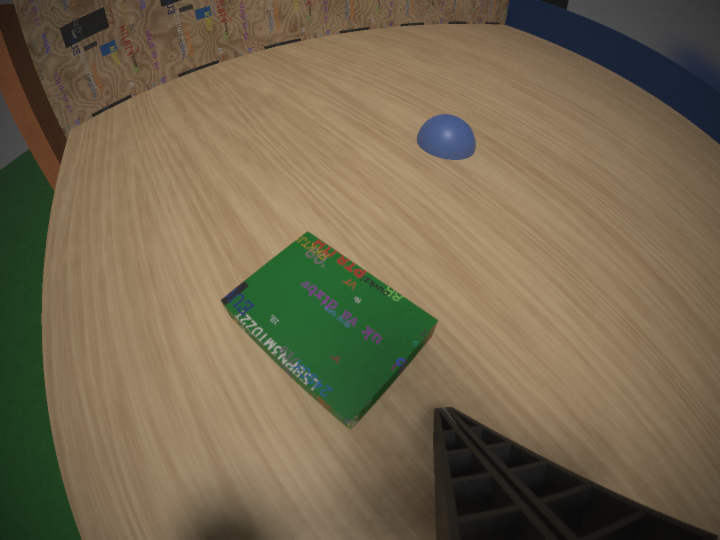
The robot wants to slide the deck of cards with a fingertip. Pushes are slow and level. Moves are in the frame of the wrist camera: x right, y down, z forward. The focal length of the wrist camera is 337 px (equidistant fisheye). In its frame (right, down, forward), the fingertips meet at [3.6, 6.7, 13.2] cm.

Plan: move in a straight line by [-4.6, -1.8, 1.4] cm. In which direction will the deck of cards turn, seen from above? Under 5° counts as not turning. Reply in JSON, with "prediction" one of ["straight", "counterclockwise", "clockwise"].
{"prediction": "clockwise"}
